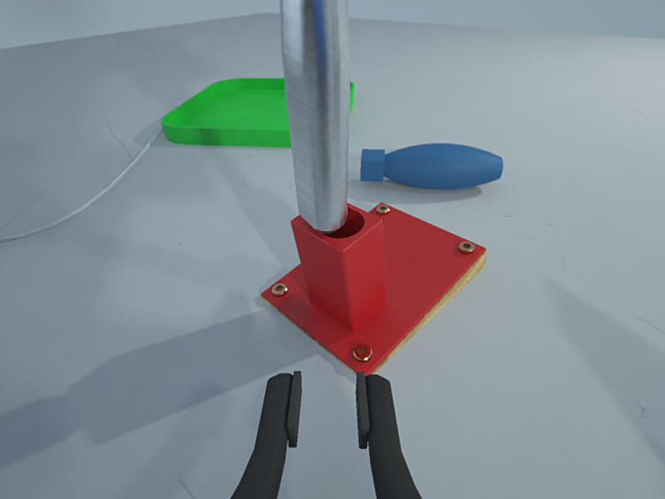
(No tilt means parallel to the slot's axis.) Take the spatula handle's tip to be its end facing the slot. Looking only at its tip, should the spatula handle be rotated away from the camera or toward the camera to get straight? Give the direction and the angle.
Toward the camera, 6°
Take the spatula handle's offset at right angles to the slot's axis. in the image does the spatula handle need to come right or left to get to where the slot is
right
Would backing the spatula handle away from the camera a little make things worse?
No
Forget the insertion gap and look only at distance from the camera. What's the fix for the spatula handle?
Move it away from the camera.
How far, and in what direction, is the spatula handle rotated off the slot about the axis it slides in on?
7 degrees clockwise
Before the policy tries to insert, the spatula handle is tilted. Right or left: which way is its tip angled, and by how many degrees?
Left, 6 degrees
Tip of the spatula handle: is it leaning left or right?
Left.
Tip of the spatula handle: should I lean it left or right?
Right.
